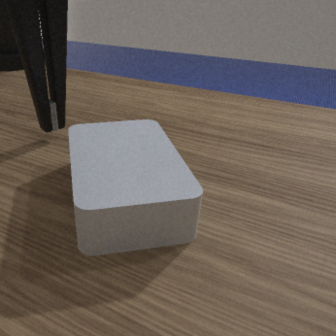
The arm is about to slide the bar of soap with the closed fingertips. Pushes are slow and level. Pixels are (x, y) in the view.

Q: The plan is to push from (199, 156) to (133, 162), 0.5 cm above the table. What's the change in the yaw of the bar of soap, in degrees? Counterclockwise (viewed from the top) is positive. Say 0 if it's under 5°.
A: 24
